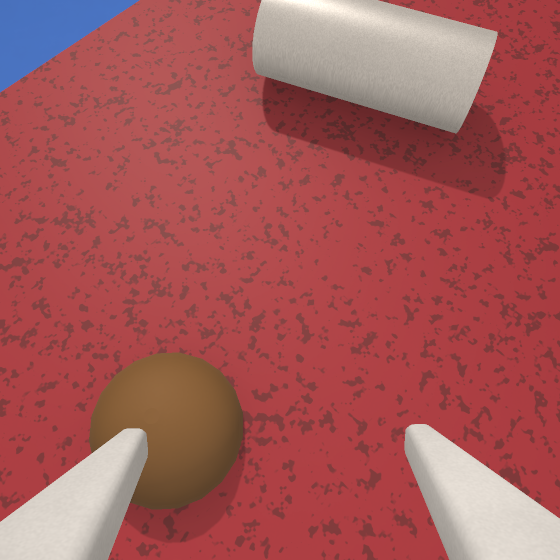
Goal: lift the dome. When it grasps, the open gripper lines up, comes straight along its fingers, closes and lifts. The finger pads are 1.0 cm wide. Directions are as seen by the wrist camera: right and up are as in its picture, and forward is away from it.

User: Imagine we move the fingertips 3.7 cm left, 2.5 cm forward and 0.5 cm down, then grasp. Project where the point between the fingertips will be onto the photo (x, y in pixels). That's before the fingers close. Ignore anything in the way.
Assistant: [159, 430]

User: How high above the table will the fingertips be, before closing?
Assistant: 1.3 cm

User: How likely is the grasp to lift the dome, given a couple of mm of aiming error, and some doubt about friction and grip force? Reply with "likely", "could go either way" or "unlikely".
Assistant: could go either way
